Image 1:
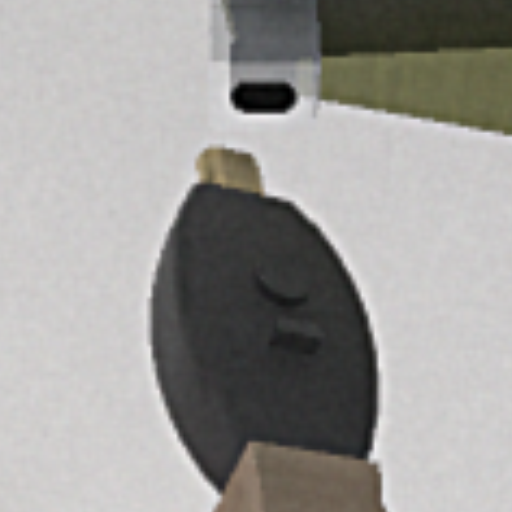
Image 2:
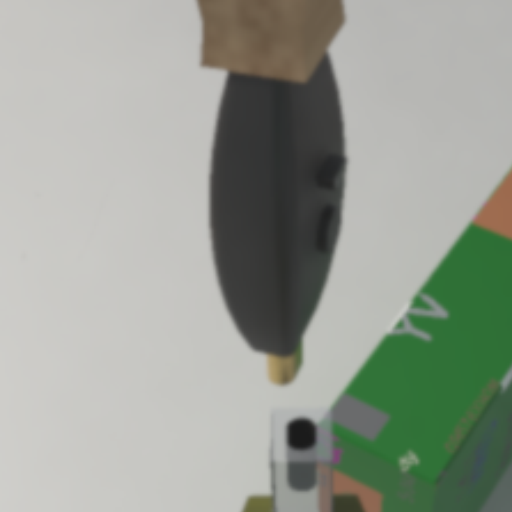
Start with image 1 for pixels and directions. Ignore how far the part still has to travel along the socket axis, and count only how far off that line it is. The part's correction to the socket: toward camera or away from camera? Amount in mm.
Toward camera, 1.5 mm.
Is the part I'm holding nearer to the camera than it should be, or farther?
It's farther than it should be.
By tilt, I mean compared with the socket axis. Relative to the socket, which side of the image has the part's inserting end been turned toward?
Left
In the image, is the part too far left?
Yes
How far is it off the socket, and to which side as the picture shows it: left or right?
3.2 mm to the left
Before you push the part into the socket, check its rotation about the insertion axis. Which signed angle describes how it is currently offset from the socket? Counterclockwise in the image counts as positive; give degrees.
-20°
